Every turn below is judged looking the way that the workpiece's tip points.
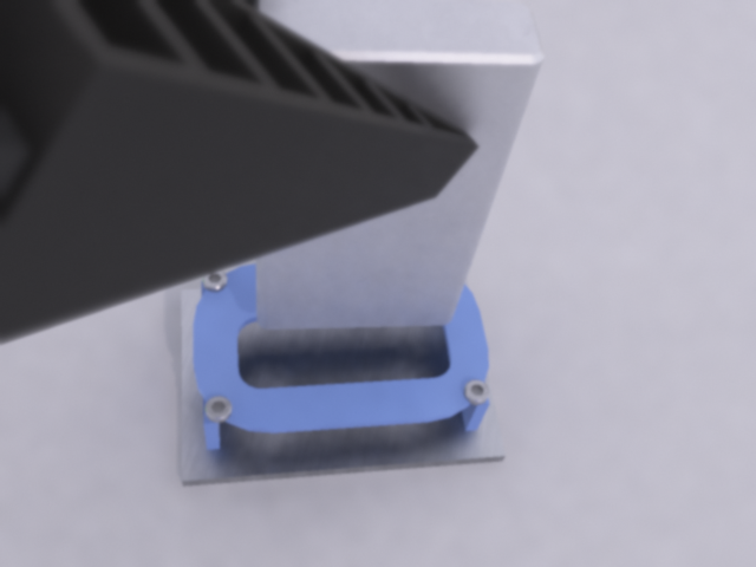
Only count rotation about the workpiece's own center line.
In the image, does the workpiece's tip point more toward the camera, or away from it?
Away

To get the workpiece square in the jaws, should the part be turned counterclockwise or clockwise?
Counterclockwise
